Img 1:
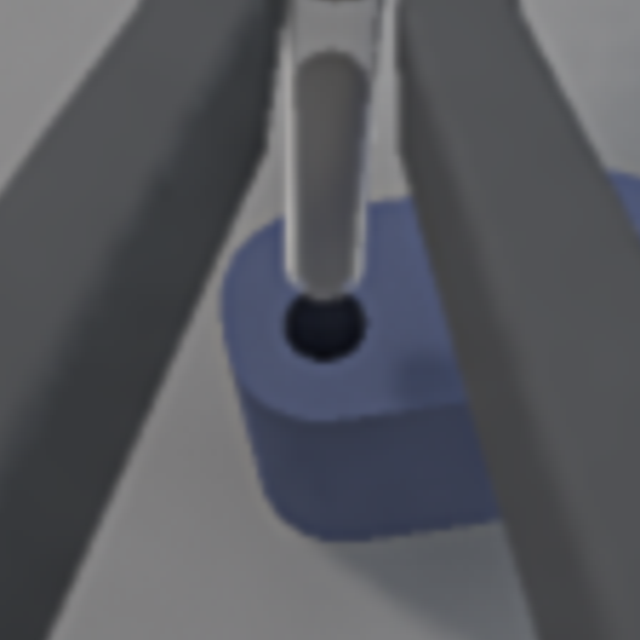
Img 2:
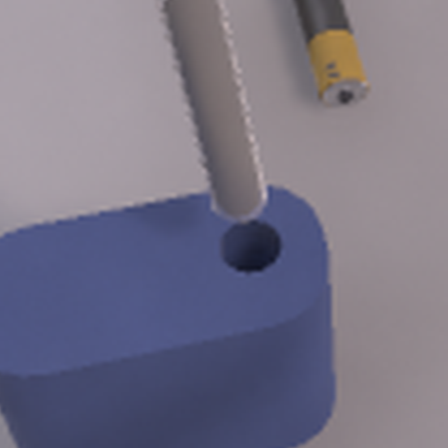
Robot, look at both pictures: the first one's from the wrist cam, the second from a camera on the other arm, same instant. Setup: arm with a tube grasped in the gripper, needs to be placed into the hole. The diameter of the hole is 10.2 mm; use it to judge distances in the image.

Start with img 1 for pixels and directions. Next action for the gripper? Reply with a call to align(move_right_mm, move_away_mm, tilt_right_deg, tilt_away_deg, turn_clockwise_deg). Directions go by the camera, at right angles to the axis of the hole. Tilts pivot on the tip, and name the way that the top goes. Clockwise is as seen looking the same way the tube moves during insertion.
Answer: align(-0.8, -0.6, -4, 4, 0)
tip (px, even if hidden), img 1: (324, 268)
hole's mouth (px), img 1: (324, 324)
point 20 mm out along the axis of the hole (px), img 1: (314, 249)
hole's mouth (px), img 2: (250, 245)
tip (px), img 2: (240, 202)
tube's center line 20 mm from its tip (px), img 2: (219, 120)
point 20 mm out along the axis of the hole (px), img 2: (241, 176)
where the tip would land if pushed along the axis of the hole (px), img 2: (246, 249)
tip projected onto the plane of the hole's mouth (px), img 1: (330, 318)
